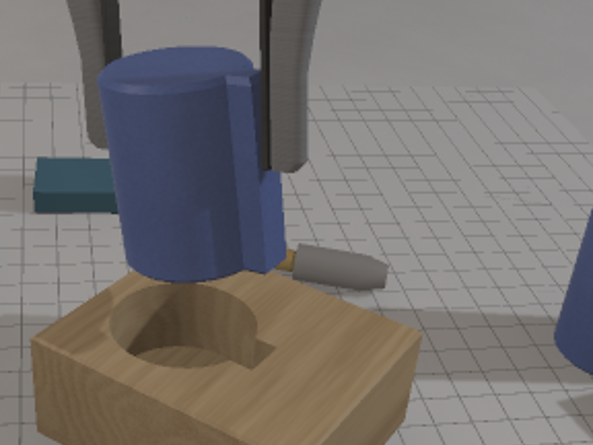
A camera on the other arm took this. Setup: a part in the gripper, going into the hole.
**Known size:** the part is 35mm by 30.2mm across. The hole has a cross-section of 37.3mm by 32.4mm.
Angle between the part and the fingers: 8.4°
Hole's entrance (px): (184, 323)
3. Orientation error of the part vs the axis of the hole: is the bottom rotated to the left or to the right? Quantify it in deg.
8.5° right
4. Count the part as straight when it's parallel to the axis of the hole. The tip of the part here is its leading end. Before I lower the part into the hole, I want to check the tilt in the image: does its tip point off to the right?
Yes
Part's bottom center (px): (197, 253)
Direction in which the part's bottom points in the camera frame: [0.06, 0.86, 0.51]
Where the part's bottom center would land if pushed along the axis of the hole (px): (194, 315)
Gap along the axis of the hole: 16 mm
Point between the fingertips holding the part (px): (192, 158)
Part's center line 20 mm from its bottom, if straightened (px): (201, 168)
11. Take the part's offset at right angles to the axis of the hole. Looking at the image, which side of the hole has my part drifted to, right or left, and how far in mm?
Right, 2 mm
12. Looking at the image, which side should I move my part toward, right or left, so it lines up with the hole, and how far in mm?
Left, 2 mm
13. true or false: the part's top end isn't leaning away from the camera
false
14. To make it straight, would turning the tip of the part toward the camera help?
No
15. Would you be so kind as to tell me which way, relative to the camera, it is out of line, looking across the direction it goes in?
Away from the camera
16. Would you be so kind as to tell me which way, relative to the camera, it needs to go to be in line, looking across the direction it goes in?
Toward the camera
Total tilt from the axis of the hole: 10.4°
